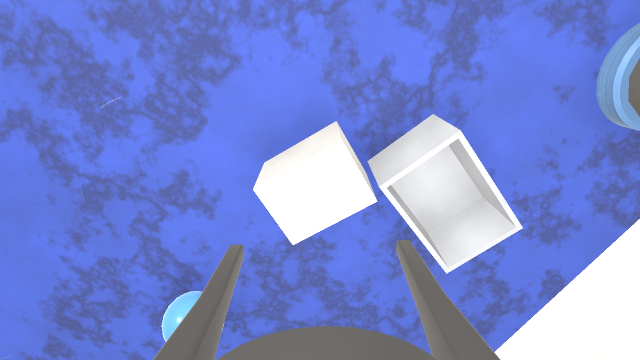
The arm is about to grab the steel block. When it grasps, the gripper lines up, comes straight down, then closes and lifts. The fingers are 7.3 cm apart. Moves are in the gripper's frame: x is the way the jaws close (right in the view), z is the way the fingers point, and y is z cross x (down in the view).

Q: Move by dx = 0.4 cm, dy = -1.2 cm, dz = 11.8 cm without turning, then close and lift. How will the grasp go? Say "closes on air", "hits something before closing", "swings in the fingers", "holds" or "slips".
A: slips

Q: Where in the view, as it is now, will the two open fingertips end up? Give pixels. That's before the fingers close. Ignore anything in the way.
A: (276, 153) and (369, 151)

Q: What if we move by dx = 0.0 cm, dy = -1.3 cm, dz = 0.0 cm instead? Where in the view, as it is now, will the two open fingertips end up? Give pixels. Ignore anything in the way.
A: (241, 225) and (398, 221)

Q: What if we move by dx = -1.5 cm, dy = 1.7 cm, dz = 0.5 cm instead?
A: (218, 273) and (362, 269)

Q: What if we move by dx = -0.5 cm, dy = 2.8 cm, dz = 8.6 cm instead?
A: (262, 217) and (361, 215)

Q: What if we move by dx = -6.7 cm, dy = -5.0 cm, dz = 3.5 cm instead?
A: (117, 133) and (258, 129)

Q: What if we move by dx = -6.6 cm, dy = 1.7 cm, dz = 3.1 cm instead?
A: (142, 248) and (269, 245)

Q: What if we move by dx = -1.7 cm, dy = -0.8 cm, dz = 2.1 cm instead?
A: (218, 216) and (357, 212)

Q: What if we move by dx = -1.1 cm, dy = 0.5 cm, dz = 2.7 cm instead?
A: (234, 231) and (365, 227)

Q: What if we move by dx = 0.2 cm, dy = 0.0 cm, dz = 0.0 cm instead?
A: (248, 249) and (400, 245)
